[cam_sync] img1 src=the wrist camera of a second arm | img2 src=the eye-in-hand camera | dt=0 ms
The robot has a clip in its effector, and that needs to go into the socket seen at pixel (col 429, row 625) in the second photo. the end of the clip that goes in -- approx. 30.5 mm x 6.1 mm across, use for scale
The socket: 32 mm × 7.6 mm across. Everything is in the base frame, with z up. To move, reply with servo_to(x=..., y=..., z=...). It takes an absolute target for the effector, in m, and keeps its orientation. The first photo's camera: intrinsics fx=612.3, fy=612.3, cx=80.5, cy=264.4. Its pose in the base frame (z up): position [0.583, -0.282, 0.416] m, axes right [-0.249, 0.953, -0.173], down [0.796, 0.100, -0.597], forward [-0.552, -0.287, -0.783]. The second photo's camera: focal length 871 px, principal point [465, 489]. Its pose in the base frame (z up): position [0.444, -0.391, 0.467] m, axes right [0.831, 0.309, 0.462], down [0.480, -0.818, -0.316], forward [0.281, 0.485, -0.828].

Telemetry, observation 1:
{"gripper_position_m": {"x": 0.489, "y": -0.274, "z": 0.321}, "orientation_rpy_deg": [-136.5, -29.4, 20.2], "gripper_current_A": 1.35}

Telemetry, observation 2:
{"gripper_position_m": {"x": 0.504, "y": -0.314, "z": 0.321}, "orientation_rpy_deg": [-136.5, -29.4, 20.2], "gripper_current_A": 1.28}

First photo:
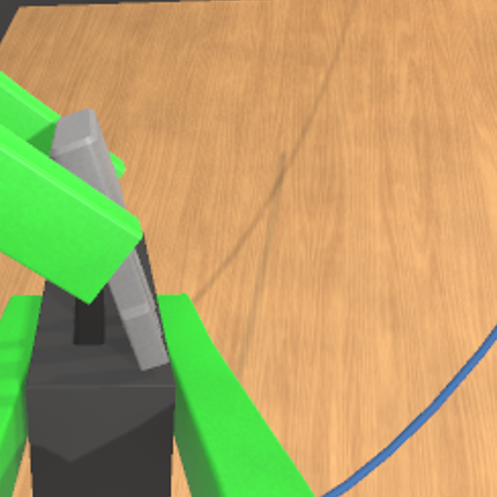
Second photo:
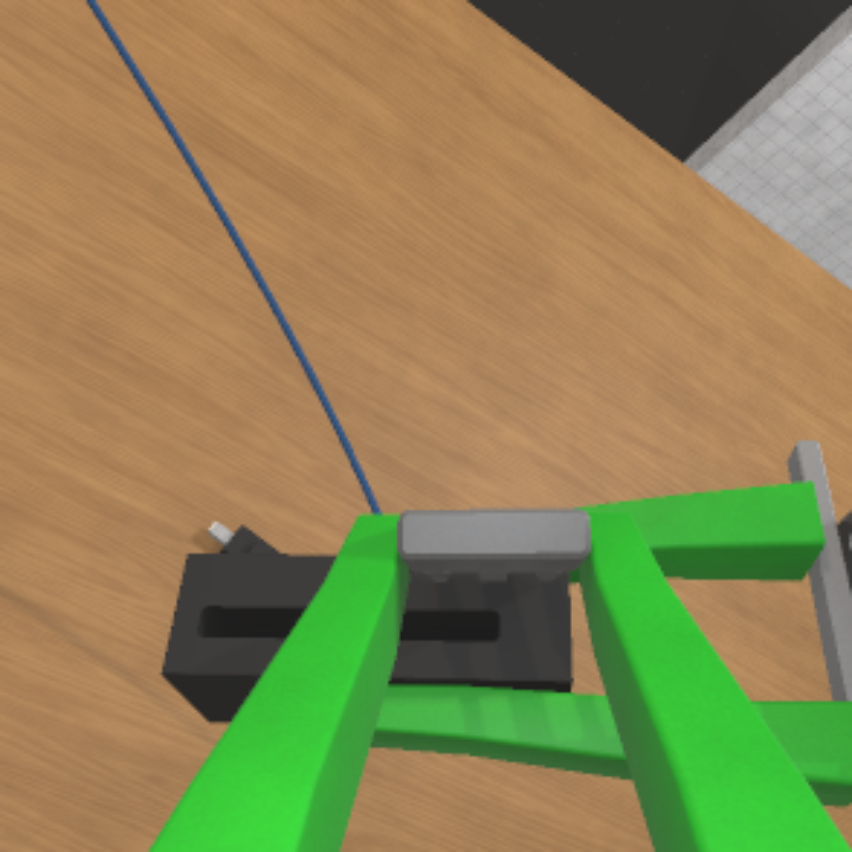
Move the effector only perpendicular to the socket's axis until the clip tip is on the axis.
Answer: servo_to(x=0.495, y=-0.331, z=0.316)

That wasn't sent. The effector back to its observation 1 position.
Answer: servo_to(x=0.489, y=-0.274, z=0.321)
